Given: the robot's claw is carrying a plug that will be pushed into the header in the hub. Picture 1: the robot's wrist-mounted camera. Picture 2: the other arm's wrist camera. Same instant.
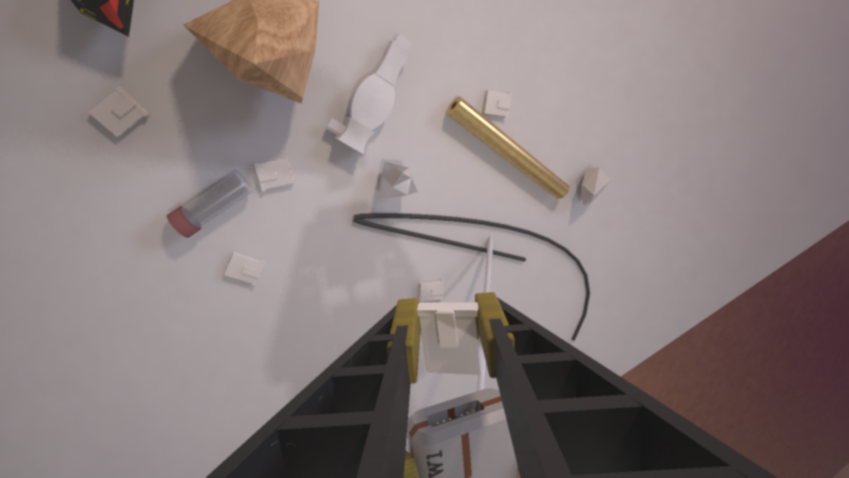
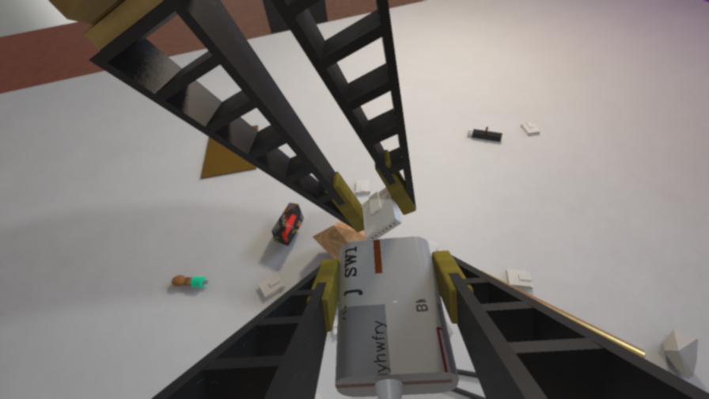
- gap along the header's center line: 12 mm
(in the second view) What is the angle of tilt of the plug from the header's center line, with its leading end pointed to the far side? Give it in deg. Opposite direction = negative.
+0.6
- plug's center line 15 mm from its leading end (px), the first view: (449, 325)
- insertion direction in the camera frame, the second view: [0.00, 0.66, -0.75]
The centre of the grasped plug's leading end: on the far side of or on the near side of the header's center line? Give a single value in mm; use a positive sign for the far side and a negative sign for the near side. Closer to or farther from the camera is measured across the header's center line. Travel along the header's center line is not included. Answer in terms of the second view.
+4
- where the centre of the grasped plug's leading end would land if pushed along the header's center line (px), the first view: (457, 403)
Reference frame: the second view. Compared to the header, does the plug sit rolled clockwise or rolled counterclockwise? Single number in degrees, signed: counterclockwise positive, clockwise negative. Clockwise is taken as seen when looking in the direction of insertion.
-36.7
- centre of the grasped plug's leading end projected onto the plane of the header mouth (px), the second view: (385, 252)
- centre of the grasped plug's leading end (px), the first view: (455, 370)
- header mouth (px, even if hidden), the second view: (378, 247)
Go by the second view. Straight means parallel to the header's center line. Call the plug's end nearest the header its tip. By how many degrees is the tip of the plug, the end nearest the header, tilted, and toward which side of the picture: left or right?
2.6° to the right
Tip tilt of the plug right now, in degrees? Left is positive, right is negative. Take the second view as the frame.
-2.6°
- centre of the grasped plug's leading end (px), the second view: (383, 231)
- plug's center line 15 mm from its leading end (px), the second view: (379, 207)
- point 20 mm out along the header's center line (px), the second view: (375, 212)
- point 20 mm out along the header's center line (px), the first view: (450, 352)
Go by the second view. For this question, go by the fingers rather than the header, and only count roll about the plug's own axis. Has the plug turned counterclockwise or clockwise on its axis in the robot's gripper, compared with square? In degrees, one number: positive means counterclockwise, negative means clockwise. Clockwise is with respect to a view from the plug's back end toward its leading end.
-15.1
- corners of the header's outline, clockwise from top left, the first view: (425, 416), (477, 399), (485, 409), (431, 427)
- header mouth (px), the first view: (455, 412)
